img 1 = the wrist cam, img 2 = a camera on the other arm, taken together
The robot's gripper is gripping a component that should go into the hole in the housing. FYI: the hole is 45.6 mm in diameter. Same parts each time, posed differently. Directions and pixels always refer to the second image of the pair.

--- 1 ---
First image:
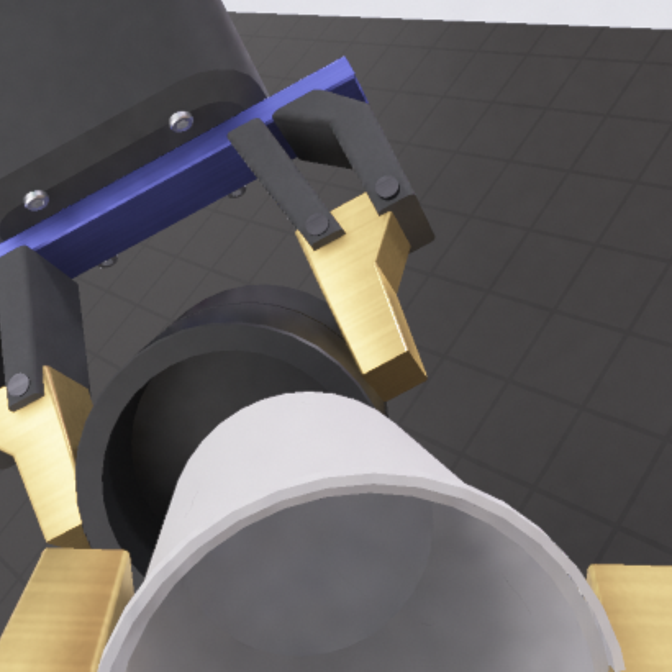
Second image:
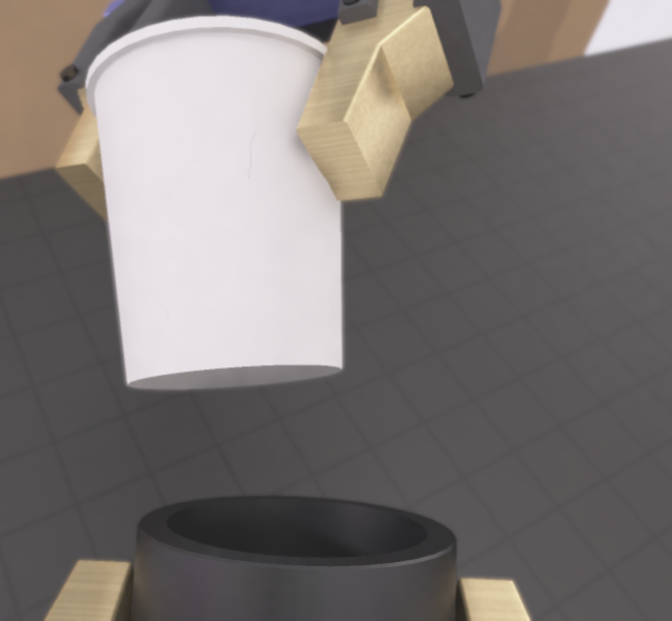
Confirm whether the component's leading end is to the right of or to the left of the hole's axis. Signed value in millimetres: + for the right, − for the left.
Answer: -12.5
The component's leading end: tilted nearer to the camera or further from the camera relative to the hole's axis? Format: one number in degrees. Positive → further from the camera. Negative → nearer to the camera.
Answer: -5
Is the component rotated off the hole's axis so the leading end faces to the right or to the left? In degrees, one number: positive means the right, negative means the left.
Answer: +7
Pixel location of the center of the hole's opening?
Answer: (297, 522)
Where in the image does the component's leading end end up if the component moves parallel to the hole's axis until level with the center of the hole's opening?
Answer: (229, 513)

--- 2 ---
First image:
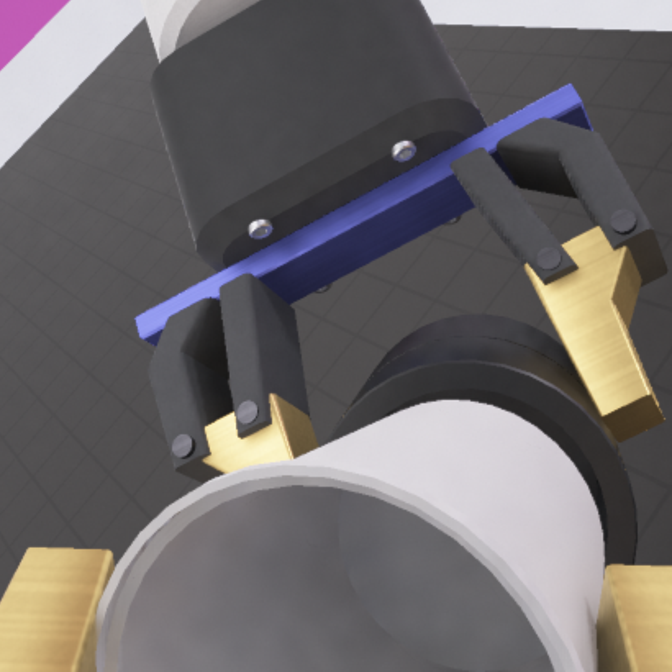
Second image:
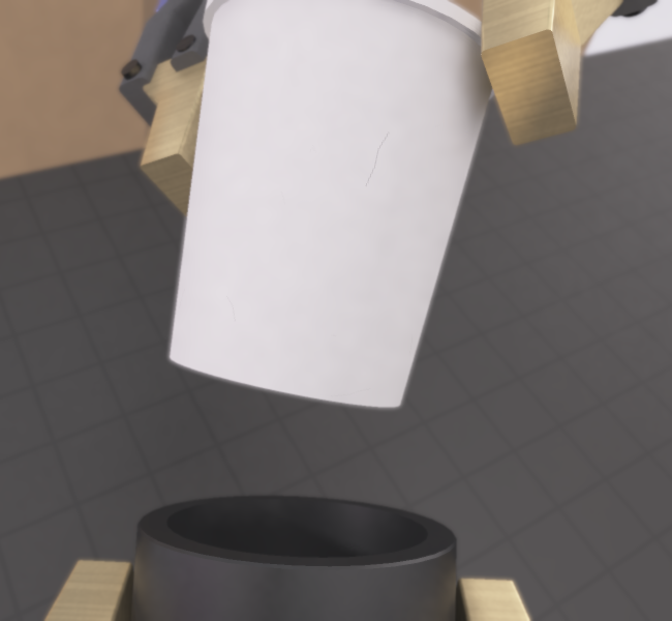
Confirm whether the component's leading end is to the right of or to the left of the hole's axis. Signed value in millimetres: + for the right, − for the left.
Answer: -3.3
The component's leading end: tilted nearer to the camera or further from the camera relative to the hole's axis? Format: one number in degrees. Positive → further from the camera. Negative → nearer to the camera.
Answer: +5
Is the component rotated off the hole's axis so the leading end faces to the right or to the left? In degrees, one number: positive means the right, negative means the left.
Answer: -9
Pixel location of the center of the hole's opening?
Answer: (297, 522)
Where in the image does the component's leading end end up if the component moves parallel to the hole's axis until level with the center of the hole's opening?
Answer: (278, 528)

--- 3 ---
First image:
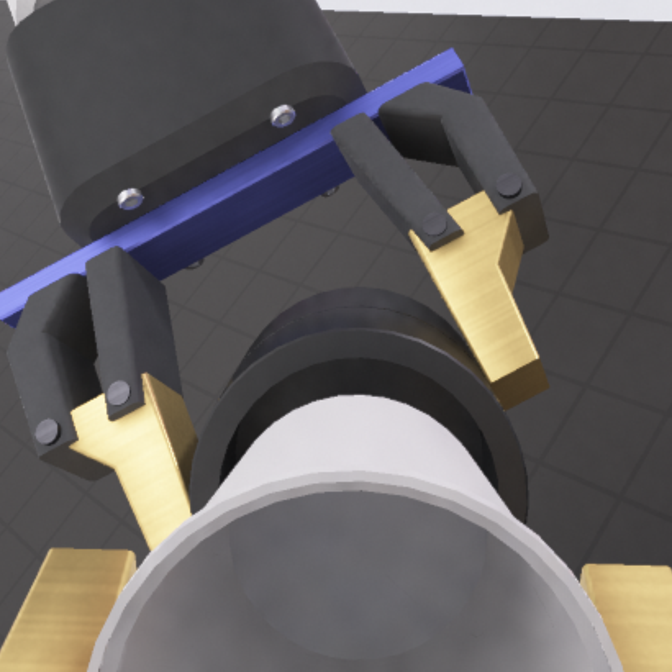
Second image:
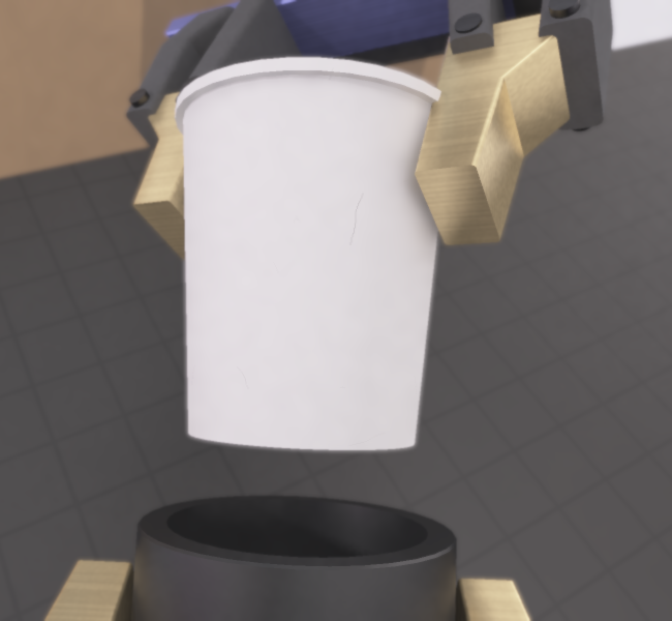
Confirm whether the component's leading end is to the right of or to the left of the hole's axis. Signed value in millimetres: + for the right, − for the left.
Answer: 0.0
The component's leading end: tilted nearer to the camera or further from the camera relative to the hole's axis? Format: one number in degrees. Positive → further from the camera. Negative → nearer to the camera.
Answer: 0
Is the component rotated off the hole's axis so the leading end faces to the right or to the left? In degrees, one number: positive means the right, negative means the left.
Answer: 0
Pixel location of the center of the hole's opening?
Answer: (297, 522)
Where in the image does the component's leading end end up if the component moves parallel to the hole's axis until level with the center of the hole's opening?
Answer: (297, 522)
